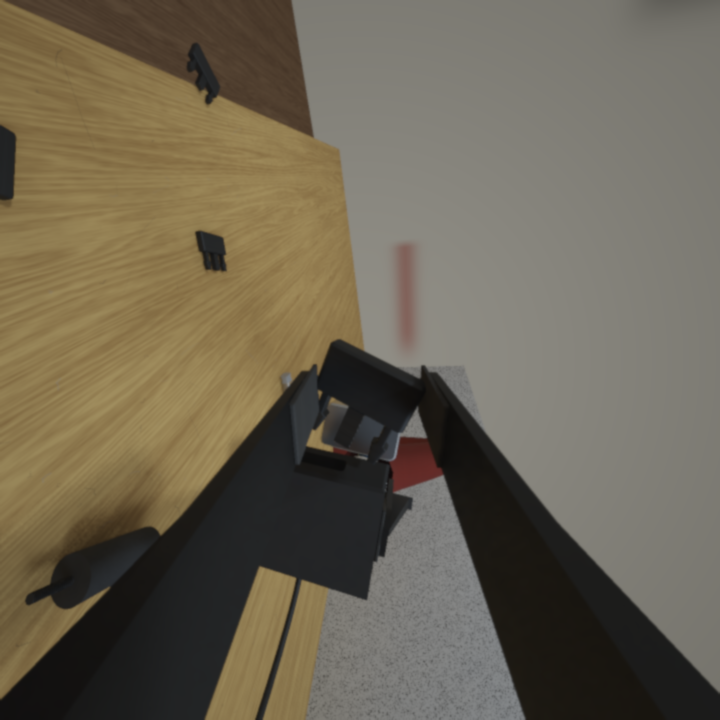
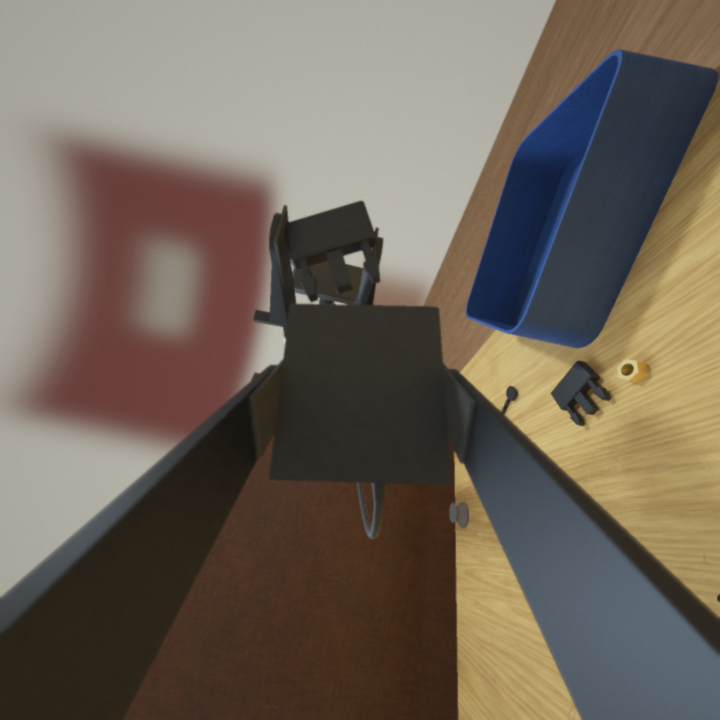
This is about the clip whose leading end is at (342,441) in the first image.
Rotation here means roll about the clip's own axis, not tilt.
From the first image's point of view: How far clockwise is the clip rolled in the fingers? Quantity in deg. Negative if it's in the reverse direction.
17
